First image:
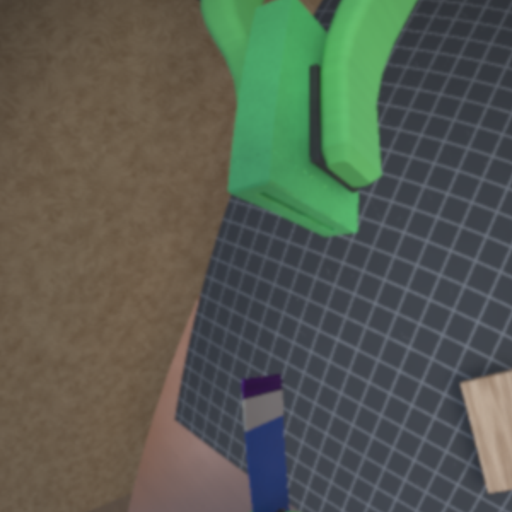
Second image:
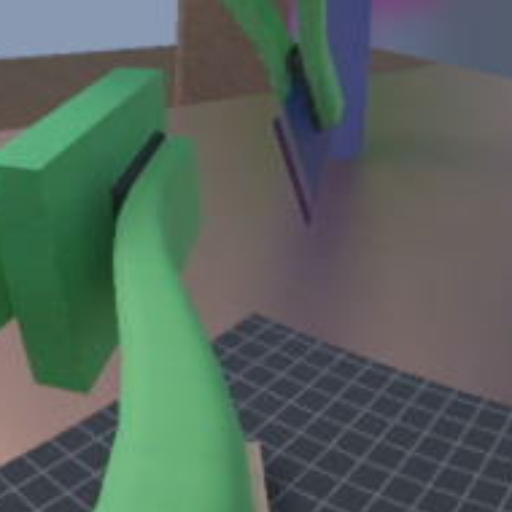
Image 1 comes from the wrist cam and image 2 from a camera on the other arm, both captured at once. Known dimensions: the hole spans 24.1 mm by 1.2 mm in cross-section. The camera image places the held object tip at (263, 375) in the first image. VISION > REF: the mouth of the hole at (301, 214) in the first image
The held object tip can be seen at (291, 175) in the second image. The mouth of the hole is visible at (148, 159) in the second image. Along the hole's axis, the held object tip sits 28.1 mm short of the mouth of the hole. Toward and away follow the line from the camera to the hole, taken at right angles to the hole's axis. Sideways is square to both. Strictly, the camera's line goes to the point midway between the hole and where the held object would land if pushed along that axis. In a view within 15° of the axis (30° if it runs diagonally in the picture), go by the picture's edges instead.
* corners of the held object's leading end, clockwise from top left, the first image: (242, 378), (279, 373), (281, 373), (244, 378)
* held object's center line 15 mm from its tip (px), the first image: (267, 444)
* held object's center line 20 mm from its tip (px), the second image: (304, 138)
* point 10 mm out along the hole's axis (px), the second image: (168, 137)
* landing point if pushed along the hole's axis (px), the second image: (264, 247)
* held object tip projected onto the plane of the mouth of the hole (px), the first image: (263, 246)
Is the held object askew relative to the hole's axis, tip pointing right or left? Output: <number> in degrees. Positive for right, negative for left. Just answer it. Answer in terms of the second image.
0.7
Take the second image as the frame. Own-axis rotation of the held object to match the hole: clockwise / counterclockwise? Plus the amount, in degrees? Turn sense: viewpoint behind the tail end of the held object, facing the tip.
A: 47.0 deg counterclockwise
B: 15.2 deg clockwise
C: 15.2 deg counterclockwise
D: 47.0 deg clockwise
C
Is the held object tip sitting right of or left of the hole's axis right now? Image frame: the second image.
right
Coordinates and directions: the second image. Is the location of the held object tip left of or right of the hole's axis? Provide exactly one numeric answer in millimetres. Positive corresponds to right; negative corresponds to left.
22.9
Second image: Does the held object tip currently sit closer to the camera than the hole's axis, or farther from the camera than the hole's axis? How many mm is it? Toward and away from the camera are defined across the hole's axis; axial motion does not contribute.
2.9 mm farther
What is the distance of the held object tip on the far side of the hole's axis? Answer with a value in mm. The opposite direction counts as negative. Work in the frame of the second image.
2.9
